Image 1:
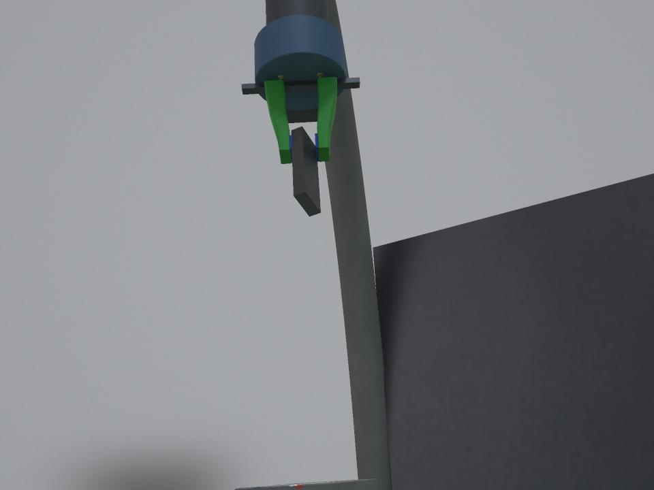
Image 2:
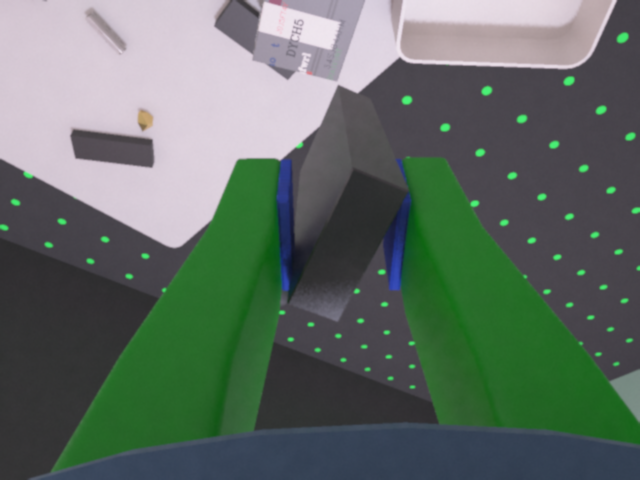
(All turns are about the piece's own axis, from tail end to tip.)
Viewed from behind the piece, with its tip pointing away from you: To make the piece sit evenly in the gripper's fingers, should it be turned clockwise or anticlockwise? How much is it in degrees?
23° anticlockwise
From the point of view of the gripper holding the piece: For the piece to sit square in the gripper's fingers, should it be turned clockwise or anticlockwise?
anticlockwise
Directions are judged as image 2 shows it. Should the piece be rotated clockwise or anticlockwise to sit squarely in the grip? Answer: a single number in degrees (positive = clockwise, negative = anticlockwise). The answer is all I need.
-23
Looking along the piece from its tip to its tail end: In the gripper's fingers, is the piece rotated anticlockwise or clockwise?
anticlockwise
